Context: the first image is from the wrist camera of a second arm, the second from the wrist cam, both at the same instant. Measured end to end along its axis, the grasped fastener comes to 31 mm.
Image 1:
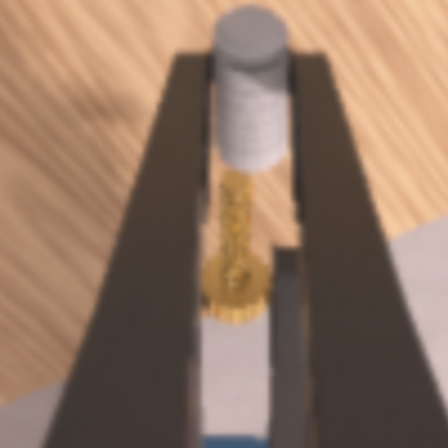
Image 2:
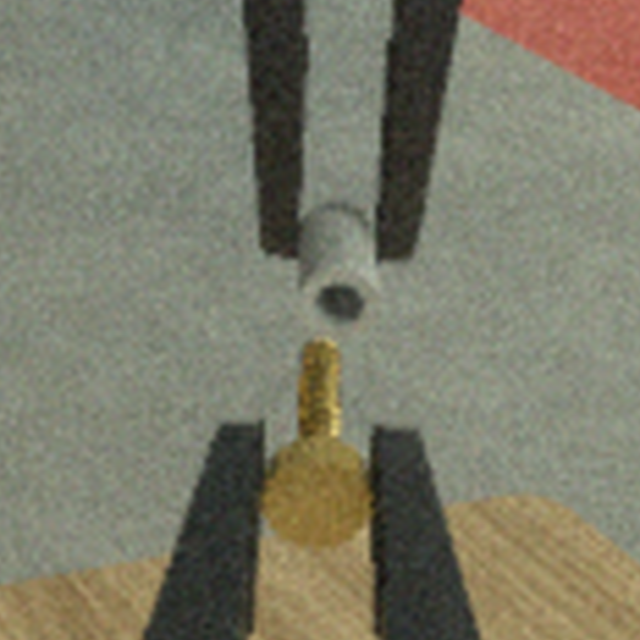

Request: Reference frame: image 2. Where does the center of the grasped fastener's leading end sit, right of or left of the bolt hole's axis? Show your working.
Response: Tip at [320, 355], bolt hole at [339, 305]
Gap along the axis ≈ 10.0 mm
Pushed straight in, it lands at [319, 319]
Its miss has a component of 19.7 px left
Scale that way ≈ 7.9 px/mm
Offset = 19.7 / 7.9 = 2.5 mm
So: left
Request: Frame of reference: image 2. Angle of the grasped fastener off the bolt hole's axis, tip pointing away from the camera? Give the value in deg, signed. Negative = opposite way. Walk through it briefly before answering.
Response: If it were straight, the grasped fastener would be seen about 27° from end-on
It's seen about 31° from end-on
Its rear end leans 31 - 27 = 4° away from the camera, so its tip points towards the camera
So: -4
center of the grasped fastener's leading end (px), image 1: [236, 179]
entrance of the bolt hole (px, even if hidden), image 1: [251, 145]
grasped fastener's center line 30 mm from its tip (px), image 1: [235, 289]
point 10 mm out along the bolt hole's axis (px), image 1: [251, 190]
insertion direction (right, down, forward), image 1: [-0.02, -0.75, -0.67]
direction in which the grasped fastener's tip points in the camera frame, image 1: [0.00, -0.70, -0.71]
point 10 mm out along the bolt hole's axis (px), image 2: [340, 340]
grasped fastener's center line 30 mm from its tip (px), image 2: [316, 498]
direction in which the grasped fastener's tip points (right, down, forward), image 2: [0.03, -0.55, 0.84]
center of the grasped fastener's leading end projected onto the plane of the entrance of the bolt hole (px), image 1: [235, 134]
